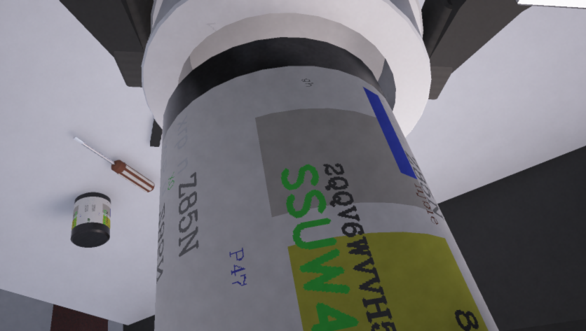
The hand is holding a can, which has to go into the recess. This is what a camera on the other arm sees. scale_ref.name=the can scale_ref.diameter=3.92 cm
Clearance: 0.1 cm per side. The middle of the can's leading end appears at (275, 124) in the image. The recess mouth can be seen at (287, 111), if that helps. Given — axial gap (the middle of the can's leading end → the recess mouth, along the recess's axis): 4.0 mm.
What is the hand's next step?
Tilt the can's tail end 10° left, pivoting on its leading end. Move the can 2.2 mm right. Then push it straight in.
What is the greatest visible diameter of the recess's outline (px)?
218 px
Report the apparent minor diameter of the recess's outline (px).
157 px
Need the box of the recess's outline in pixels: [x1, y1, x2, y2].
[177, 12, 395, 170]
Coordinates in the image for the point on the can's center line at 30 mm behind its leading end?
(309, 284)
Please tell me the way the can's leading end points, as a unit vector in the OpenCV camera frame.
[-0.19, -0.80, 0.57]
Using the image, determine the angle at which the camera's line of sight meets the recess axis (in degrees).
46°
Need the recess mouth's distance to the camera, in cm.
6.9 cm
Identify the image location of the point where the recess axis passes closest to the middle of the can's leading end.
(287, 127)
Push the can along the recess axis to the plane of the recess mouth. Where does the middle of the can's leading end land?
(276, 108)
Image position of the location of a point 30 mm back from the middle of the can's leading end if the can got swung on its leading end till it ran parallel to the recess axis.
(270, 288)
